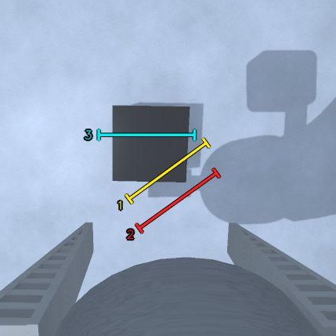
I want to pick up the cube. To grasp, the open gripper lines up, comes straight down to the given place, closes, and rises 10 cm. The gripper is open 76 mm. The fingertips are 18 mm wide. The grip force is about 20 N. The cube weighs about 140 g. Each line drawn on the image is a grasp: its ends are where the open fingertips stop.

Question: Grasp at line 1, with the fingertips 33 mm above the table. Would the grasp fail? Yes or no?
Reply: Yes
